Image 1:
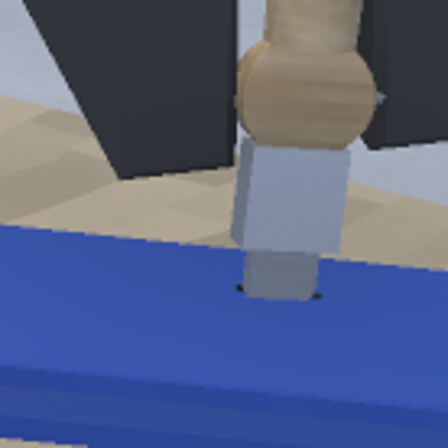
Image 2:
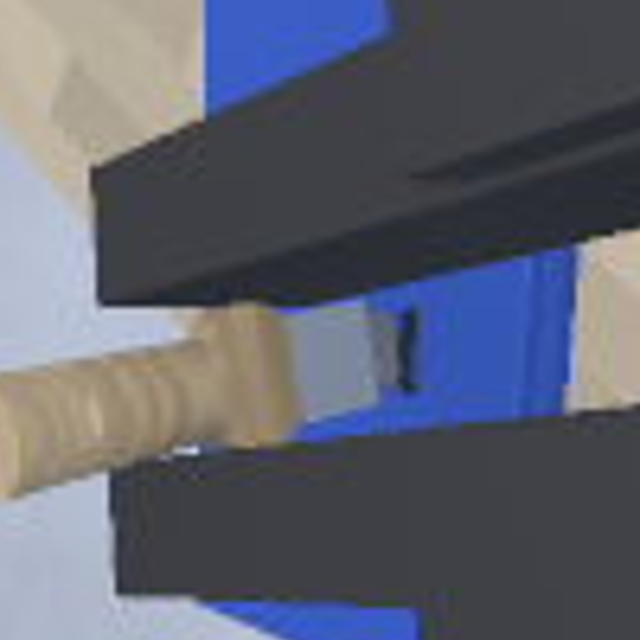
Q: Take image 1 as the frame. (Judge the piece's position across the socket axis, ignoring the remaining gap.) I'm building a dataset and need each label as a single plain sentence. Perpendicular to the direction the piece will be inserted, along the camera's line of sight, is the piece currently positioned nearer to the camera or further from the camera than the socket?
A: It is positioned nearer to the camera.
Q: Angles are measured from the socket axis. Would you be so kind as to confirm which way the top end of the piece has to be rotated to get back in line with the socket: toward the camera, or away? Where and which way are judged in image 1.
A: Toward
